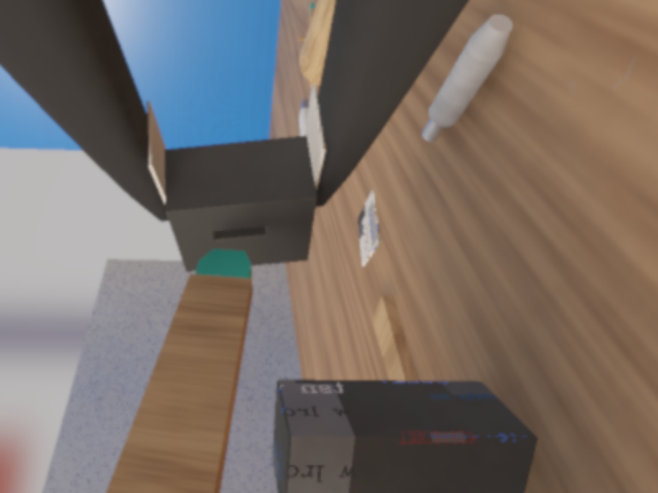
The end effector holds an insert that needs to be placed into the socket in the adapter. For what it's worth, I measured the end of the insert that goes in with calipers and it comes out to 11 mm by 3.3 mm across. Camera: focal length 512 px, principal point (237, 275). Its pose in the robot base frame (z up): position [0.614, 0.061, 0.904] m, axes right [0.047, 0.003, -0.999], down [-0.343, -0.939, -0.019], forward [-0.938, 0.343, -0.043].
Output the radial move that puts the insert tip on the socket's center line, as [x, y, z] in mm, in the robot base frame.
[-3.5, -0.1, -3.0]

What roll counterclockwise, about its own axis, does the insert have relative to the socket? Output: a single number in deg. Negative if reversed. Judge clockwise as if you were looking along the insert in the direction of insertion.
3

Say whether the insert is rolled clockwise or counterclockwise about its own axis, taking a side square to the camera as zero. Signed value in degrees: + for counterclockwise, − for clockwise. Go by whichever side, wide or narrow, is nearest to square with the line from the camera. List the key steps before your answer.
Across its leading end, its midline runs from (214, 252) to (245, 254)
Square to the camera, that would run from (214, 249) to (244, 257)
So it's rolled about 17° counterclockwise
=> 17

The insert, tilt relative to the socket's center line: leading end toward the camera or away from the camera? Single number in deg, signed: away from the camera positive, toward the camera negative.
17

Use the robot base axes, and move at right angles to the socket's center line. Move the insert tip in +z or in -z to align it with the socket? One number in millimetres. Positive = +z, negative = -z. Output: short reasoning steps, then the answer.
Move right ≈ 2.7 mm, along [0.08, 0.08, -0.99]
Move away from the camera ≈ 3.7 mm, along [-0.99, -0.09, -0.08]
z: 2.7 × -0.99 + 3.7 × -0.08 = -3.0 mm
=> -3.0

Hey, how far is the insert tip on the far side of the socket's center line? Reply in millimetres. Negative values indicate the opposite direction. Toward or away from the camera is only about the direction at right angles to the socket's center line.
-3.7

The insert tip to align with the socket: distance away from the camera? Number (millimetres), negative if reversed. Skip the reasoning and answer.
3.7

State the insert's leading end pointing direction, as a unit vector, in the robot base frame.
[-0.35, 0.91, -0.20]

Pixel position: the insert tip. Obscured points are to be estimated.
(229, 253)

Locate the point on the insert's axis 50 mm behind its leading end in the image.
(165, 488)

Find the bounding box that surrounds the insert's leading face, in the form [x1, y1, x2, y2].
[213, 248, 245, 257]

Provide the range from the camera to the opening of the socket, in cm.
11.6 cm

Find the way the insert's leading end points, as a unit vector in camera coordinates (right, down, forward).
[0.18, -0.73, 0.65]

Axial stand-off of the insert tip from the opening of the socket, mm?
6.6 mm

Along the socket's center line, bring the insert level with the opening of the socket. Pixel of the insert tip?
(227, 226)
